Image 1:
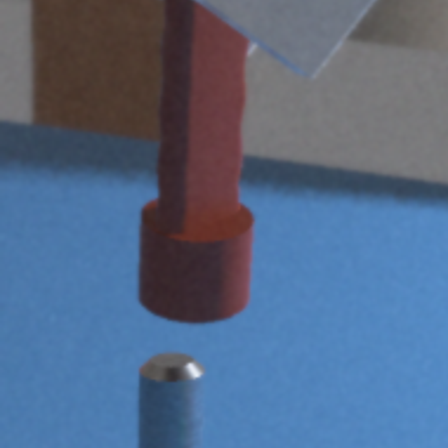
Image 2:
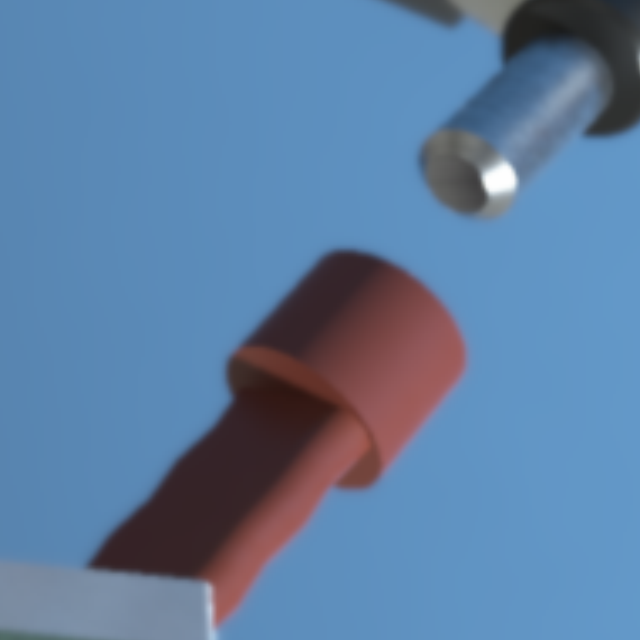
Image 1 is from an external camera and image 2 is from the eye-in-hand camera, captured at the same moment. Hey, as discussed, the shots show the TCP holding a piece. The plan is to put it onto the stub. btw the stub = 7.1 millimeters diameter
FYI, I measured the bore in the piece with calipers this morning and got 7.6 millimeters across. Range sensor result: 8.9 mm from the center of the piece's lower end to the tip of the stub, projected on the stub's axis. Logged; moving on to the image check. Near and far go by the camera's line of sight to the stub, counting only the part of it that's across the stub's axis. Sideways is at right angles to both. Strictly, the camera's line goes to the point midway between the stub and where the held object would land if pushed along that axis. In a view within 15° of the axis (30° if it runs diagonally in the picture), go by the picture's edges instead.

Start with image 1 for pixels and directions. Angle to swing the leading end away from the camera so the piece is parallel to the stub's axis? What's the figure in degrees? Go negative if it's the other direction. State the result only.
-10

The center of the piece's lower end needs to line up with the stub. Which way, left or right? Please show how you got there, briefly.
Leading end at (193, 298), stub at (172, 359)
Gap along the axis ≈ 8.9 mm
Pushed straight on, it lands at (192, 375)
Its miss has a component of 20.5 px right
Scale that way ≈ 9.43 px/mm
Offset = 20.5 / 9.43 = 2.2 mm
Final answer: left

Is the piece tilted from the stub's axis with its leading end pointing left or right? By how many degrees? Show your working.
Leading end at (193, 298)
30 mm back along its center line: (205, 40)
If it were straight, that would be at (199, 25)
The difference has a component of 6.4 px right
At about 10.16 px/mm, that's 6.4 / 10.16 = 0.6 mm
Its back end leans asin(0.6 / 30) = 1° that way, so its leading end points left
Final answer: left, 1°

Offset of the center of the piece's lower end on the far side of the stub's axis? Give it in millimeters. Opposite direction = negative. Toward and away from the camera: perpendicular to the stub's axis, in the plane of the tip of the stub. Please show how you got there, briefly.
Image 1: leading end at (193, 298), stub at (172, 359)
Image 2: leading end at (389, 316), stub at (456, 184)
Let g be the gap along the axis, d the offset away from image 1's camera, and s the offset to the right in image 1
s ≈ 2.2 mm
In image 1 it looks 6.6 mm out along the axis: 0.93 g + 0.36 d = 6.6
In image 2 it looks 9.2 mm out along the axis: 0.68 g - 0.72 d - 0.13 s = 9.2
Solving: g = 8.9 mm, d = -4.7 mm
Final answer: -4.7
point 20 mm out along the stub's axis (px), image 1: (174, 187)
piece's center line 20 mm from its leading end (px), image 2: (204, 531)
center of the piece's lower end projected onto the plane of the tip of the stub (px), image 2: (456, 247)
